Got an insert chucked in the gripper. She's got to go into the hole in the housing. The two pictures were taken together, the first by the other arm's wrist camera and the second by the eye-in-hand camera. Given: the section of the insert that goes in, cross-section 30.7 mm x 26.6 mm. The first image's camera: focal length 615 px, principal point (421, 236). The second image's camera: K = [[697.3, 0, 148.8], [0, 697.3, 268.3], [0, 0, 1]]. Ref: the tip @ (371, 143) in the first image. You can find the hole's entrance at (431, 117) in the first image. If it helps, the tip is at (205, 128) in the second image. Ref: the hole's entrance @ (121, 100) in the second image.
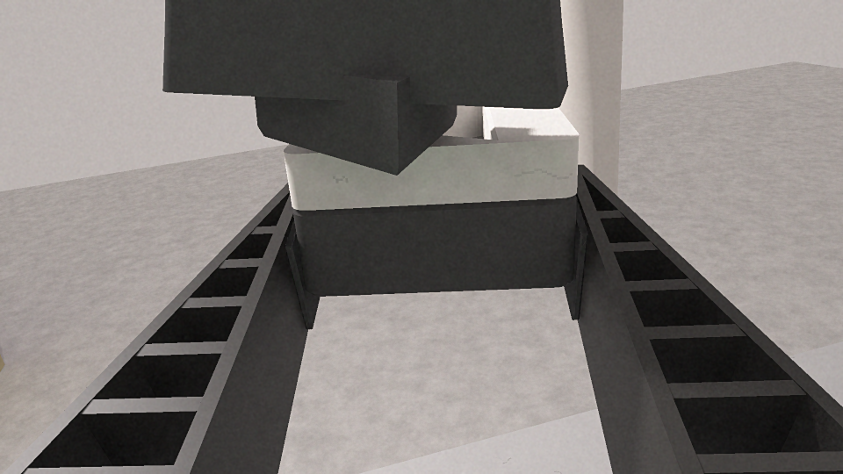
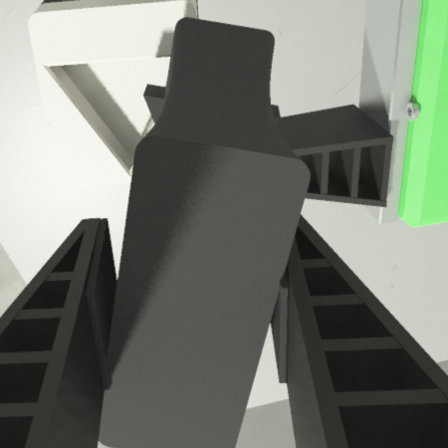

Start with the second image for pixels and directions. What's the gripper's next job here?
Tilt the insert's rear end 2° to the right and 3° further from the camera, pivoting on its tip. Twist it 13° anticlockwise, as seen from its rear end. Move the insert 21 mm to the left and 4 mm nearer to the camera. Then push it straight in.
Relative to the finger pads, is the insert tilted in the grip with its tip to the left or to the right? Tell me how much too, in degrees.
2° right
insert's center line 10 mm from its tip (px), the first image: (369, 70)
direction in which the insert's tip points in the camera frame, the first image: [0.00, 0.93, 0.37]
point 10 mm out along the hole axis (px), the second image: (116, 116)
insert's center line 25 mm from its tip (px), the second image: (202, 168)
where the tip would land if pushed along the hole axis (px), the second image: (205, 126)
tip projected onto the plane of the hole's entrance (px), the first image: (372, 151)
